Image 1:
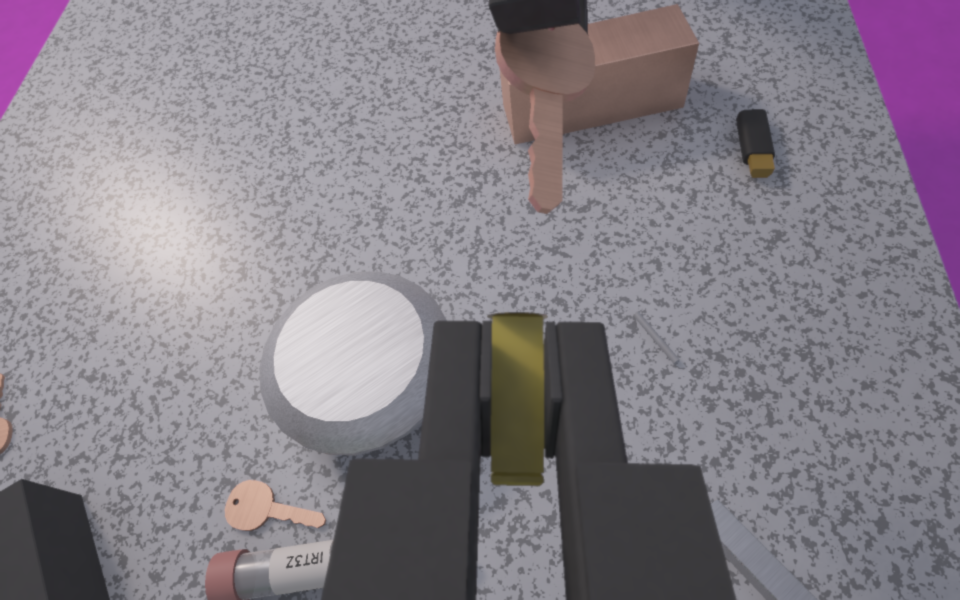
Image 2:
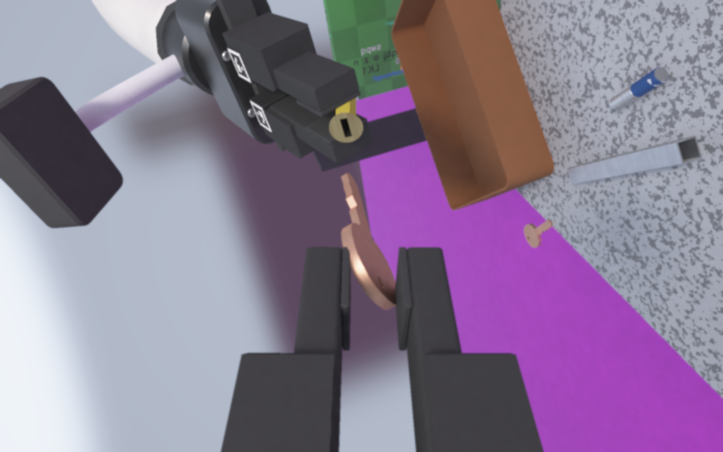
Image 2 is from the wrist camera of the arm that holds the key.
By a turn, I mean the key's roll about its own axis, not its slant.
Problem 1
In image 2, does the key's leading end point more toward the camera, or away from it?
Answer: Away

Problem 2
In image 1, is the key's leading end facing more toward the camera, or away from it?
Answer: Toward

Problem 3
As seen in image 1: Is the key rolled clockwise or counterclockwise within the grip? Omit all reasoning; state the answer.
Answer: Clockwise
